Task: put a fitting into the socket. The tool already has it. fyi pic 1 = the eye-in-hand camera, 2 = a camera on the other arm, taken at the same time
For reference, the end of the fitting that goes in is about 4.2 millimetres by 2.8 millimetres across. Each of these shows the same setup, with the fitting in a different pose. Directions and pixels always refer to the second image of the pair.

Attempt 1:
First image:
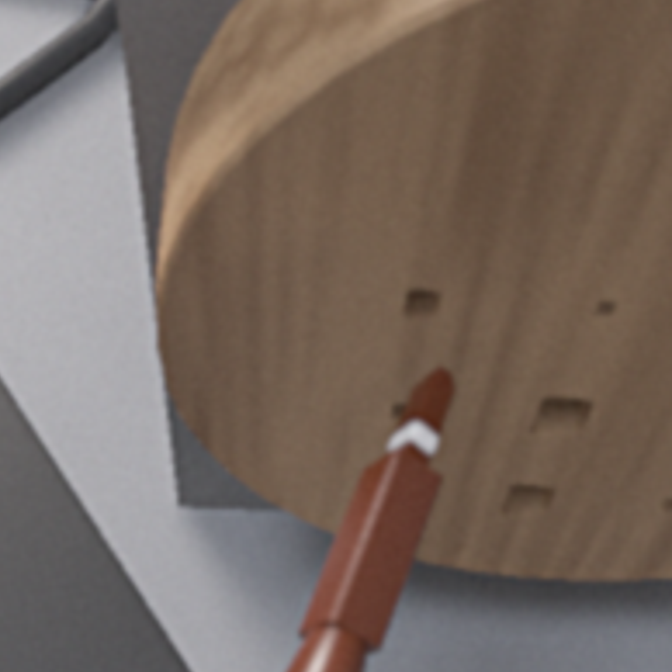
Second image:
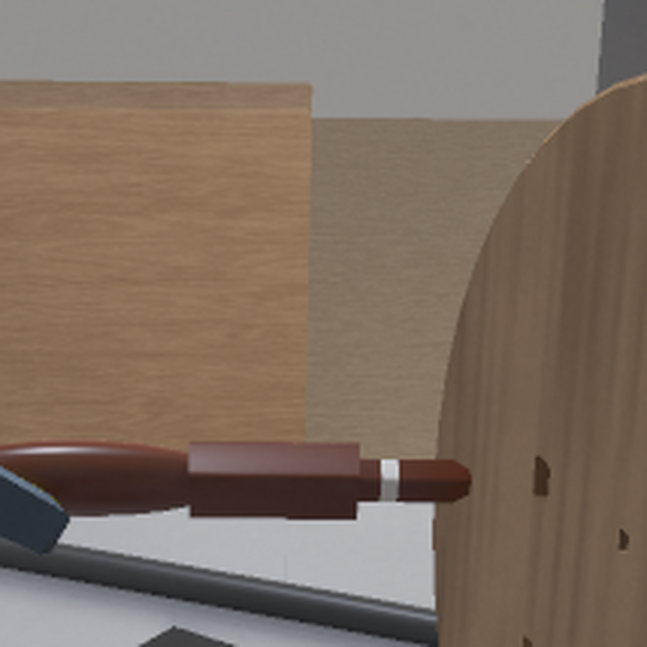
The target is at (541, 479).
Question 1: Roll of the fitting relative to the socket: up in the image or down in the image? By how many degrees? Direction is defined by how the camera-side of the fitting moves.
Down, 26°
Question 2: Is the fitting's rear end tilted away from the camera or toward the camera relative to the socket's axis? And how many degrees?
Away, 17°
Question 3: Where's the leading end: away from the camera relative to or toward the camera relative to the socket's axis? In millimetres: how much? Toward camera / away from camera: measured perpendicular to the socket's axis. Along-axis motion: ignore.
Toward, 1.7 mm
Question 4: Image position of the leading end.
(469, 482)
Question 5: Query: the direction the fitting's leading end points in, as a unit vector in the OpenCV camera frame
[1.00, 0.01, 0.00]

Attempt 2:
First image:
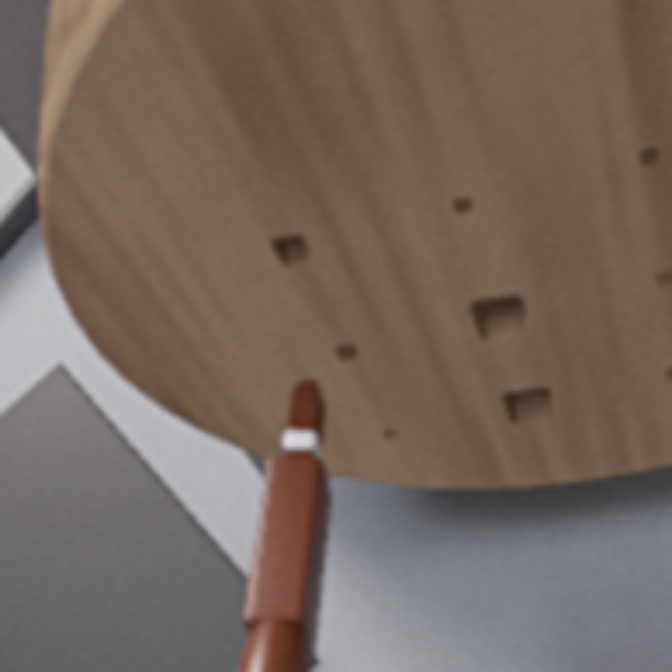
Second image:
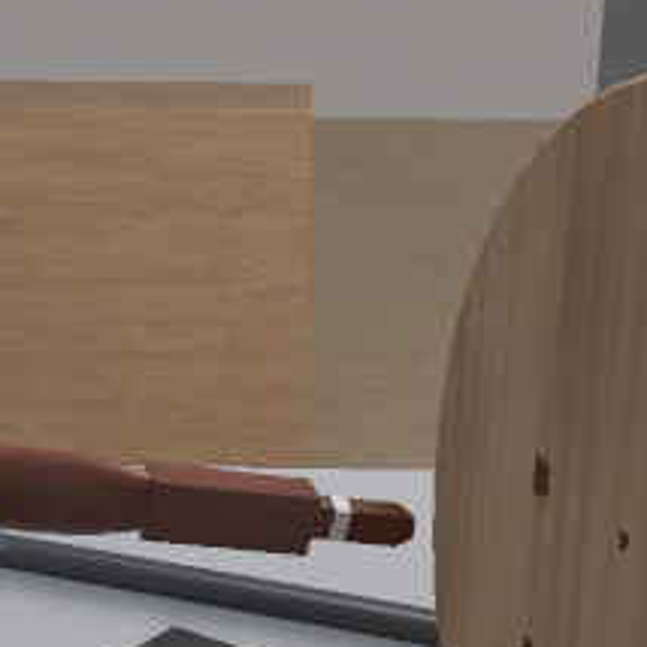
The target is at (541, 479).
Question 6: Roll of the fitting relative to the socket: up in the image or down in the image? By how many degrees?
Down, 6°
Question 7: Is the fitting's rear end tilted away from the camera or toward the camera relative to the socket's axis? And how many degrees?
Away, 1°
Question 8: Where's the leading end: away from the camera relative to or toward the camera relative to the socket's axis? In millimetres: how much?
Away, 1.4 mm
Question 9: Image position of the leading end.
(412, 528)
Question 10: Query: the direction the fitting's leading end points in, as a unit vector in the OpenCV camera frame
[0.96, 0.06, 0.29]

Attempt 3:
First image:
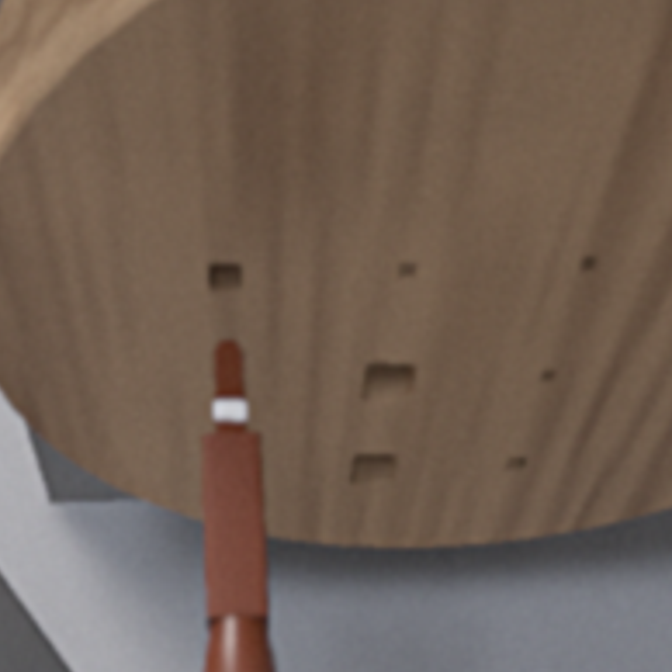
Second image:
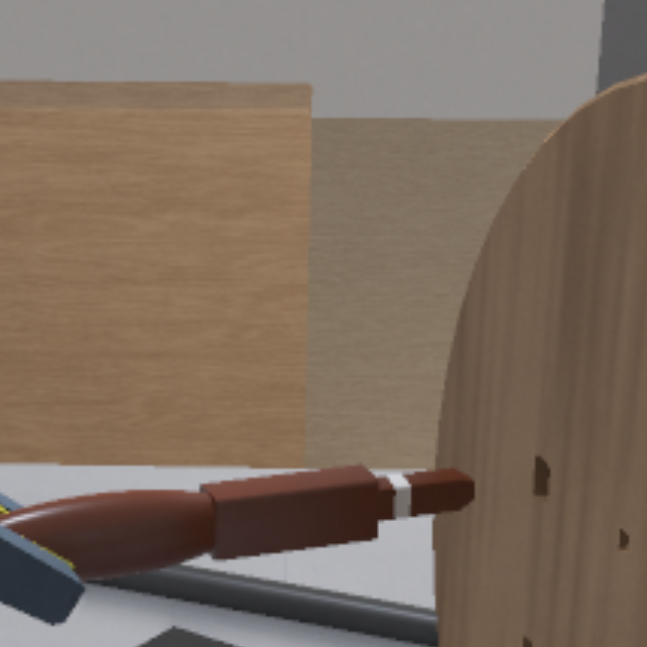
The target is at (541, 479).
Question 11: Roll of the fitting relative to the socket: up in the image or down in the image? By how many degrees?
0°
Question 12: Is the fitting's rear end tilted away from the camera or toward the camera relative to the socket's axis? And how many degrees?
0°
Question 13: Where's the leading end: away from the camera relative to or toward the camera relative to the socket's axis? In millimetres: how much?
0.0 mm
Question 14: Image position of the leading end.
(471, 488)
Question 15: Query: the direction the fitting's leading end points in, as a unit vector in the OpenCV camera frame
[0.95, -0.15, 0.28]

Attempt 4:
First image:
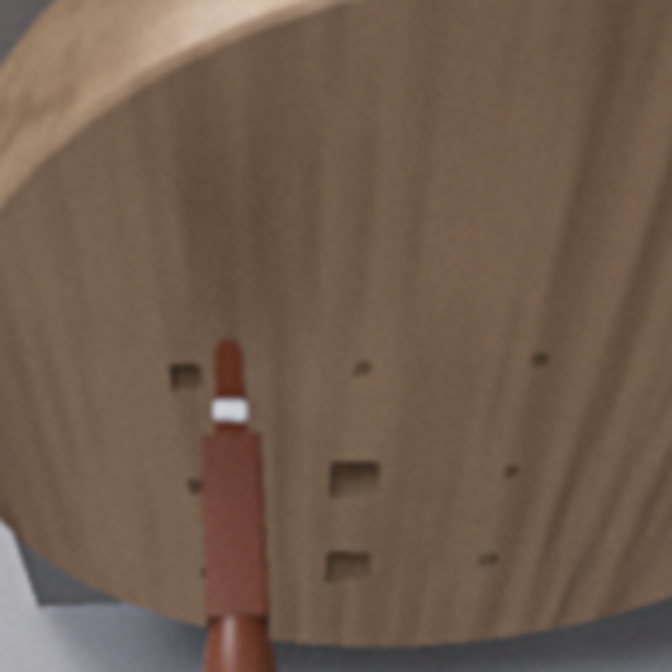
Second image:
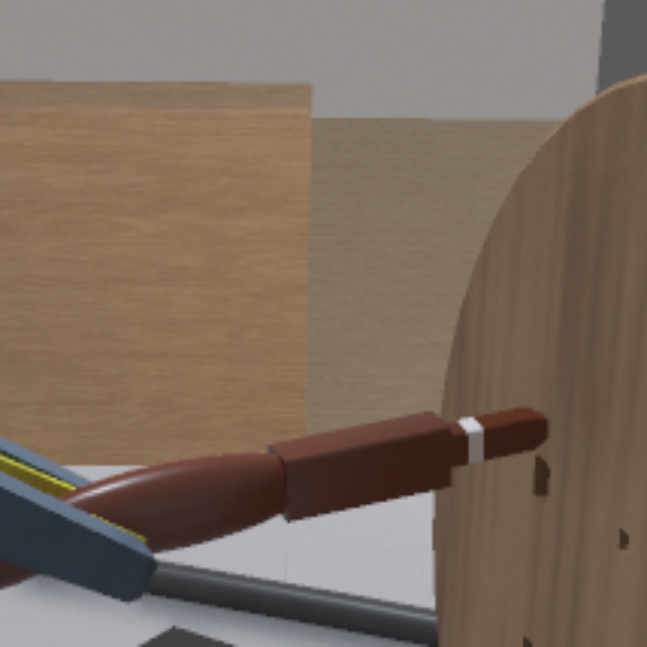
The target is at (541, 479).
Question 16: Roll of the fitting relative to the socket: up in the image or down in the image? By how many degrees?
Down, 1°
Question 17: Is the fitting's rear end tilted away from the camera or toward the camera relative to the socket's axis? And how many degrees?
Away, 2°
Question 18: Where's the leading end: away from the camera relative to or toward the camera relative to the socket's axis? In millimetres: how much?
Toward, 7.0 mm
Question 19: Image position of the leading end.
(545, 426)
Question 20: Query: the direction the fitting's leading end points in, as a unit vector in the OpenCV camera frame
[0.94, -0.23, 0.24]
